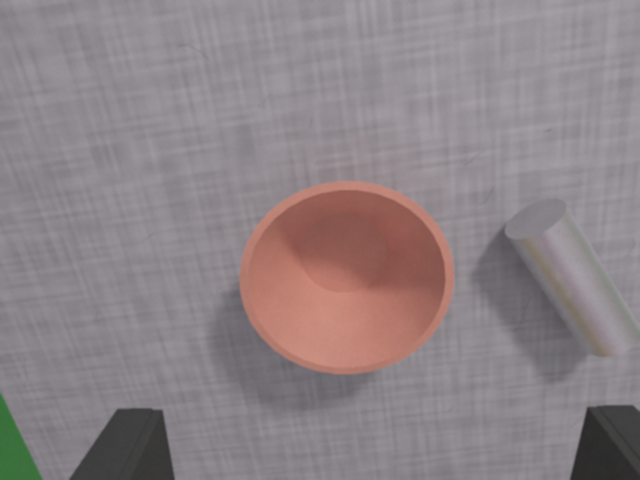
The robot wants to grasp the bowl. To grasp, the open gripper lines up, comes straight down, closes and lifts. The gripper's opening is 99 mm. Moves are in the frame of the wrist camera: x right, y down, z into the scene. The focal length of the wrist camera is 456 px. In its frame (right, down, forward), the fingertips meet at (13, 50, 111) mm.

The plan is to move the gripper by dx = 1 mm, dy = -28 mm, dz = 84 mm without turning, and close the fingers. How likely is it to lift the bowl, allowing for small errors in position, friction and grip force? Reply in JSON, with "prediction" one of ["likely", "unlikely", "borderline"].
{"prediction": "borderline"}

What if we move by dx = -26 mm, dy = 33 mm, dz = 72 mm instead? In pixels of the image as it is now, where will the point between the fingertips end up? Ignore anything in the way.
(287, 447)

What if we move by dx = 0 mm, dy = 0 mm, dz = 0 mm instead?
(371, 445)

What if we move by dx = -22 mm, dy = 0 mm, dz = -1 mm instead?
(282, 446)
